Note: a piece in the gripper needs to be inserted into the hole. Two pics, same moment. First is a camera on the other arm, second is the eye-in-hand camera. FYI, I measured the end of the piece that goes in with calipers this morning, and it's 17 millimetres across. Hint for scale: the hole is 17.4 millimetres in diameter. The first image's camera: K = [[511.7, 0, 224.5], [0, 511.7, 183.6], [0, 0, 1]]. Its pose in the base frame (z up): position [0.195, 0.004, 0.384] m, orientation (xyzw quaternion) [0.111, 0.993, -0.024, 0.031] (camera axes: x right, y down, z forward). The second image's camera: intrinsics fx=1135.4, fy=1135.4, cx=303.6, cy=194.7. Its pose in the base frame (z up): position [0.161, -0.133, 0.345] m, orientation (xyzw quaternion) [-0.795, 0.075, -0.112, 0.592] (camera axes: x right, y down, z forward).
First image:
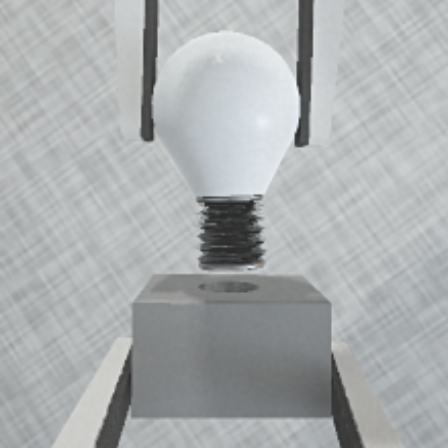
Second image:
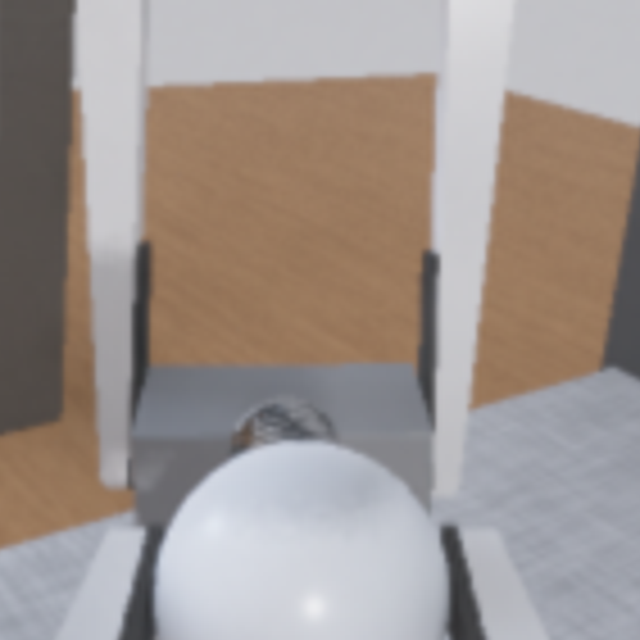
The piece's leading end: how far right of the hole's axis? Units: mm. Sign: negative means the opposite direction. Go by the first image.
1
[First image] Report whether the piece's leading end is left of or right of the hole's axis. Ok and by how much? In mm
Right, 1 mm
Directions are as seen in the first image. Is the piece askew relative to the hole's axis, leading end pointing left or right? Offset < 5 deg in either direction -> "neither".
neither
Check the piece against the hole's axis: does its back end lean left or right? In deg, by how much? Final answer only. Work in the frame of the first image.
Left, 3 deg
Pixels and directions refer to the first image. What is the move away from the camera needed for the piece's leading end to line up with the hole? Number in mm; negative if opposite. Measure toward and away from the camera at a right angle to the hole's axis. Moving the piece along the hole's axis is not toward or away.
21
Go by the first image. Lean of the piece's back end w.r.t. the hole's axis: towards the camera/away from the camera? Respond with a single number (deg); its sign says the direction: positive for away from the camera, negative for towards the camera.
0
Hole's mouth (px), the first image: (228, 286)
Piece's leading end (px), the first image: (232, 266)
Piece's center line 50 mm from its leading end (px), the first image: (223, 59)
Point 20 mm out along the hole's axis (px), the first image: (229, 215)
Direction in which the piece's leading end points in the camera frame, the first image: [0.04, 1.00, -0.01]
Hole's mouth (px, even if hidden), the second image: (285, 536)
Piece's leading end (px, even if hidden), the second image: (284, 445)
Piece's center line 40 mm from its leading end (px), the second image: (303, 601)
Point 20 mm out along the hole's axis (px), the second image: (286, 610)
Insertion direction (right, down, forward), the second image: [-0.03, -0.25, 0.97]
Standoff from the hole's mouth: 9 mm
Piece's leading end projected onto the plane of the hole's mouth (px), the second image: (283, 419)
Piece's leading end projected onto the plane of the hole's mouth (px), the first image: (232, 303)
